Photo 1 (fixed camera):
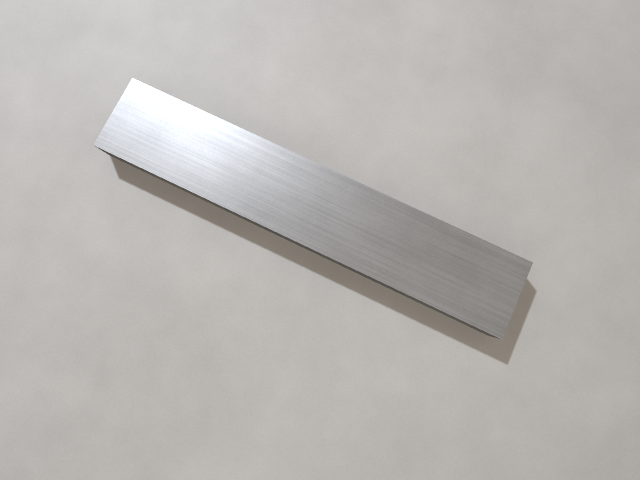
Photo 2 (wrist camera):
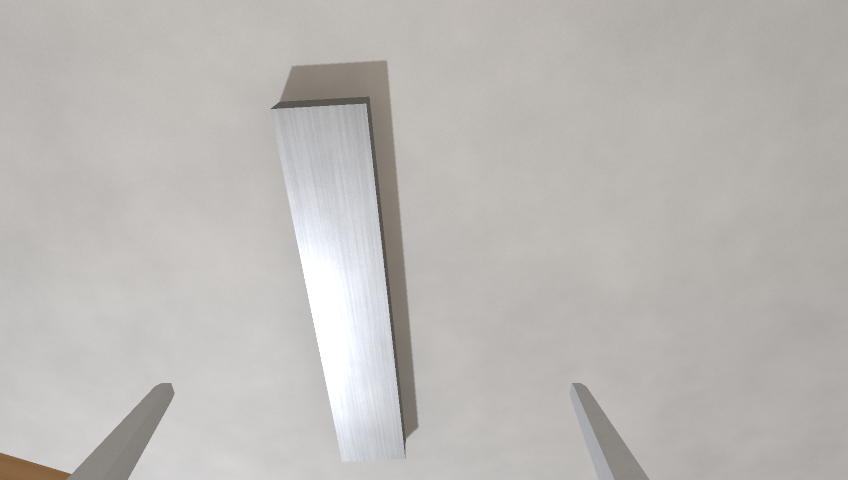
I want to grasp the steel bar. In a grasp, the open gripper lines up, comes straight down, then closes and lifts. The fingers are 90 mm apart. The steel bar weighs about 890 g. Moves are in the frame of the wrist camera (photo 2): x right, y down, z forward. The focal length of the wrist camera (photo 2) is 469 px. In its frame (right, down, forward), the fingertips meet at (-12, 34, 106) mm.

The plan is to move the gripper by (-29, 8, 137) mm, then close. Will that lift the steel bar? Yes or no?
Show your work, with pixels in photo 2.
Open fingertips: (258, 319) and (432, 320)
Their height above the table: 7 mm
Way in: clear.
The fingers overlap it by 7 mm from their tips.
Width at the pads: 38 mm
Once gripped, the pads press on it head-on.
Weight: about 890 g
Center of mass: (353, 311), 5 mm horizontally from the middle of where it's gripped
The pads can hold that.
Answer: Yes

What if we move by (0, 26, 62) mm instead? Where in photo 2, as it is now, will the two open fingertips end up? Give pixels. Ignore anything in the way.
(265, 405) and (517, 405)
